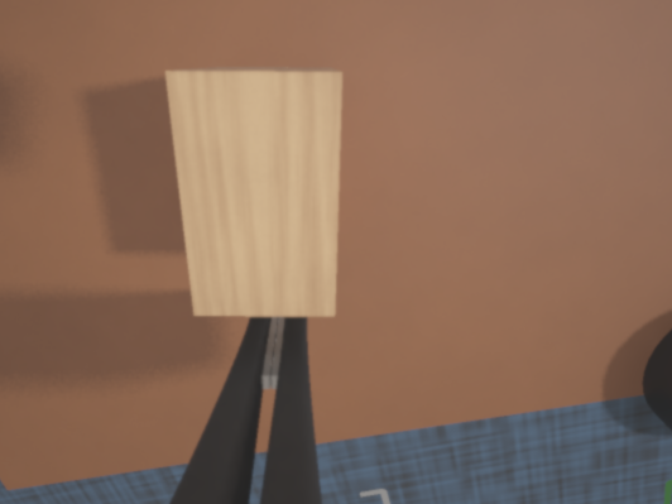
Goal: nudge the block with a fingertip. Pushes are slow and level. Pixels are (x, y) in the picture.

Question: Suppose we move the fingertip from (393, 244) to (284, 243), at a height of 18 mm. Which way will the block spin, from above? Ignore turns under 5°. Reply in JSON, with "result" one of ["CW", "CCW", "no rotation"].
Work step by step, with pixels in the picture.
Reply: In the picture, it goes mostly left.
The center of mass is at (271, 176). Projected to the push's height, it's at (273, 170).
The push's line passes below the center of mass.
Pushing left, below the center of mass, turns it clockwise.
Answer: {"result": "CW"}
